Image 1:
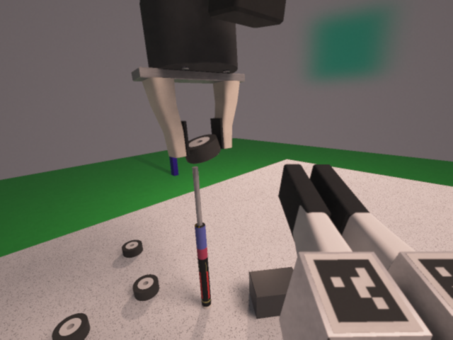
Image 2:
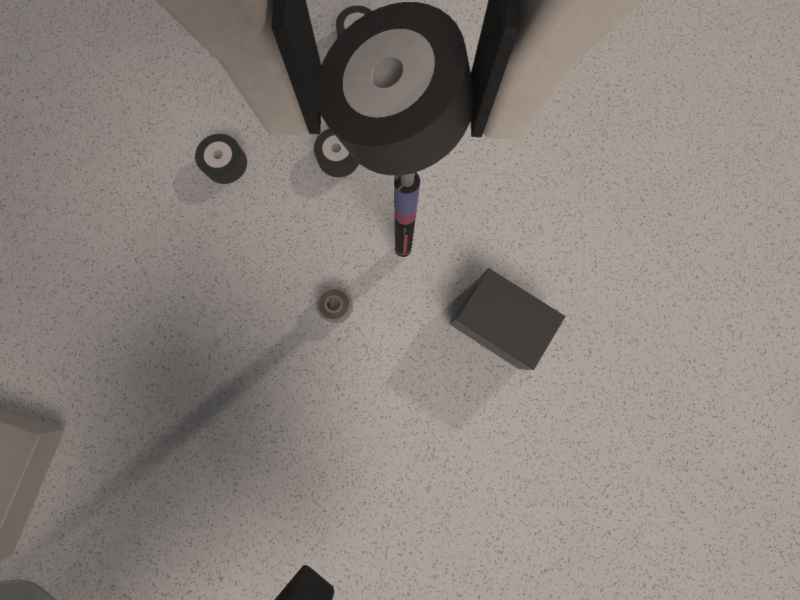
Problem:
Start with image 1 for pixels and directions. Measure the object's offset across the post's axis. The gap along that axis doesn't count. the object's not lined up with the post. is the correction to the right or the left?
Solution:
to the left

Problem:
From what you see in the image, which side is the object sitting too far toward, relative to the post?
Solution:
The right

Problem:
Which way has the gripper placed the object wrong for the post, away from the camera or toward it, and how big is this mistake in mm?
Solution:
Toward the camera, 17.9 mm.

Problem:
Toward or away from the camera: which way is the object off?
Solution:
Toward the camera

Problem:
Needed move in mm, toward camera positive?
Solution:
-17.9 mm

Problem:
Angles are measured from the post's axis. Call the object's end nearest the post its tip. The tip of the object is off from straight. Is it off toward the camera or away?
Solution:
away

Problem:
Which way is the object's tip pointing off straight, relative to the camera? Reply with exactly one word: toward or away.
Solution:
away

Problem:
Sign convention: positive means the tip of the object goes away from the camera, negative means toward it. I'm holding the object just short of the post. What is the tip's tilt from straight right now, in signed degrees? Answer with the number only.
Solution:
9

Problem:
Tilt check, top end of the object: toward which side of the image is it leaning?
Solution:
Left
